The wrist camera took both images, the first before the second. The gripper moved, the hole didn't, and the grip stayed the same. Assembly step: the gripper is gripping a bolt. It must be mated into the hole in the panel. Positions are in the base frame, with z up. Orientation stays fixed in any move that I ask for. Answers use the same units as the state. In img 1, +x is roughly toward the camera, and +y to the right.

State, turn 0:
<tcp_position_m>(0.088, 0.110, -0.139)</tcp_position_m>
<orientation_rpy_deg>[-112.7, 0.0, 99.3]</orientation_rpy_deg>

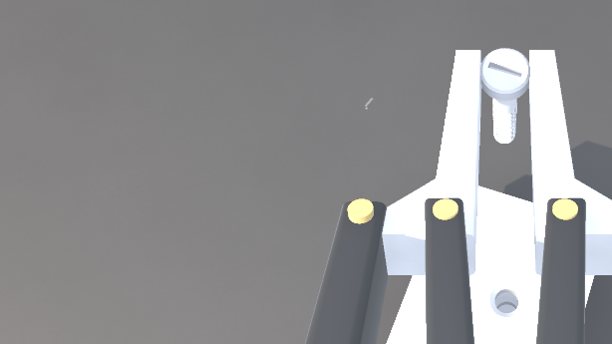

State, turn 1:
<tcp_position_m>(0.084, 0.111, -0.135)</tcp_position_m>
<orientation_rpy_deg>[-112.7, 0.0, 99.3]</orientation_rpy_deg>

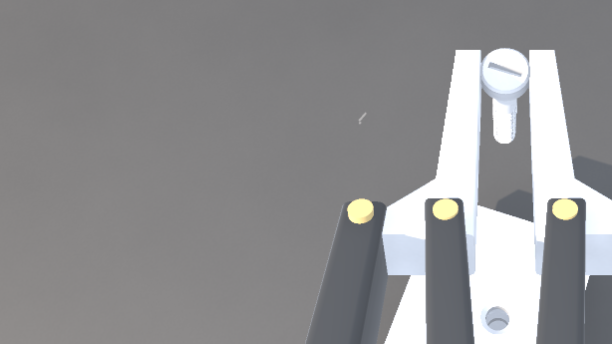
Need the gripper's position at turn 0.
(0.088, 0.110, -0.139)
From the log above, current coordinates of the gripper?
(0.084, 0.111, -0.135)
